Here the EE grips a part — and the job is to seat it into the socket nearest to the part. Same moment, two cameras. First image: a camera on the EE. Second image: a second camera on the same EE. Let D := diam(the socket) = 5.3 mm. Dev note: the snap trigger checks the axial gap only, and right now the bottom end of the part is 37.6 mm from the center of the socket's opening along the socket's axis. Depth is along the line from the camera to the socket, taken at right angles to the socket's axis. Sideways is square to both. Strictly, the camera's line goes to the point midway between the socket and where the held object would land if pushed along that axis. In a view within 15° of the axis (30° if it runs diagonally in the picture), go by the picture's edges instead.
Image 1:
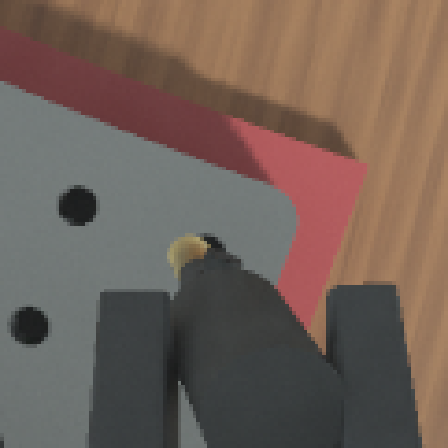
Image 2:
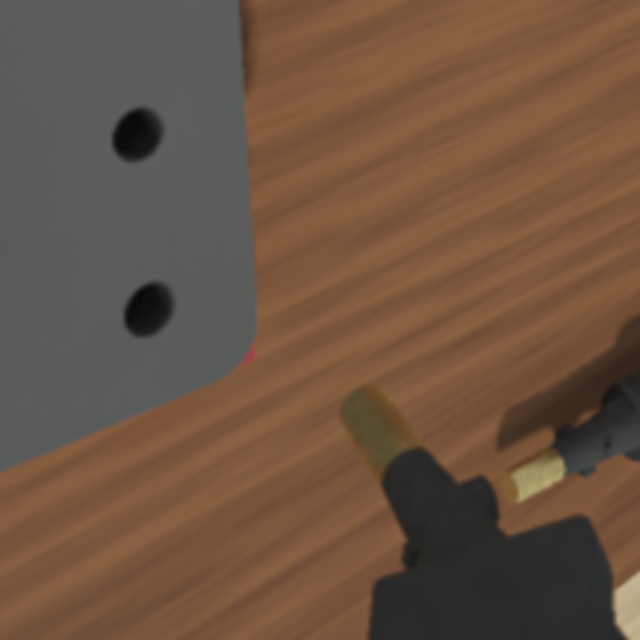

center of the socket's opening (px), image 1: (205, 254)
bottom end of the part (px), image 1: (188, 254)
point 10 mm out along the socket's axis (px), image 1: (205, 258)
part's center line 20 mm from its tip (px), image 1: (219, 311)
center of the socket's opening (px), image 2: (149, 309)
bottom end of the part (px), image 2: (362, 406)
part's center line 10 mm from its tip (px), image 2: (413, 482)
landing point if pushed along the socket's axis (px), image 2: (160, 280)
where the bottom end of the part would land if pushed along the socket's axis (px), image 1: (190, 239)
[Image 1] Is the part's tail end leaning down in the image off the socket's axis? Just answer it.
yes
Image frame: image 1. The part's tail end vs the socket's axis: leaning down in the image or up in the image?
down
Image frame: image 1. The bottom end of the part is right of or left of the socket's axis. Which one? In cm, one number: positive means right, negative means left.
-0.2
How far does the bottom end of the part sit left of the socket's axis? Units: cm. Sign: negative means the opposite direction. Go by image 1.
0.2
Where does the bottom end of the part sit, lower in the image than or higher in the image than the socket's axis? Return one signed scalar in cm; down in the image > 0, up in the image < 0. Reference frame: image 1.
-0.2
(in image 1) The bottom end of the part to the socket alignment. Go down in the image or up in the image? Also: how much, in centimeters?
0.2 cm down
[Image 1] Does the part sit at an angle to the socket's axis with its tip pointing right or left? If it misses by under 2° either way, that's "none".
left
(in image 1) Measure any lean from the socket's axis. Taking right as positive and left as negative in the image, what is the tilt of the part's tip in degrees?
-9°
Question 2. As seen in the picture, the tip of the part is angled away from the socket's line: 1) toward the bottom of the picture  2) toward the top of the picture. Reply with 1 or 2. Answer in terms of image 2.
2
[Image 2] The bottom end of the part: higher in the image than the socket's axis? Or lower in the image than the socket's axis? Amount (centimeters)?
0.3 cm higher
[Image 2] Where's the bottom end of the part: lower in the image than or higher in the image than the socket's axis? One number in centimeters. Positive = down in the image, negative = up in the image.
-0.3
